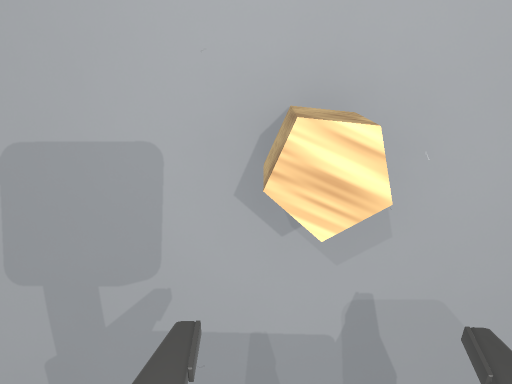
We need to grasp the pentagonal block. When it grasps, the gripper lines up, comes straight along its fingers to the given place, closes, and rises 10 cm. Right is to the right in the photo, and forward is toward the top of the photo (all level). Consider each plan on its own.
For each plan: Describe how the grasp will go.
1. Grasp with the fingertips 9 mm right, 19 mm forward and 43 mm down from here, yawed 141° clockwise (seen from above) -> It's held firmly, and lifts cleanly.
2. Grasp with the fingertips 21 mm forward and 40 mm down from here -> It slips out as the fingers close.
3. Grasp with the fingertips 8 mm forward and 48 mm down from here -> The fingers miss it, and close on air.
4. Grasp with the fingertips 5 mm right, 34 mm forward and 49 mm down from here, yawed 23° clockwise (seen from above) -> It's held firmly, and lifts cleanly.
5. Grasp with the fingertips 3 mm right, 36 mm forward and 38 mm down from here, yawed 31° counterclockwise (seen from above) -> It's held firmly, and lifts cleanly.
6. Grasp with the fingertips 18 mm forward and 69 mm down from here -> A finger hits the table on the way in.
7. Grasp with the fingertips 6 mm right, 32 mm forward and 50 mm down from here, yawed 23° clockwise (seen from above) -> It's held firmly, and lifts cleanly.
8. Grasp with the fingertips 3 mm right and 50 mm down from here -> The fingers miss it, and close on air.
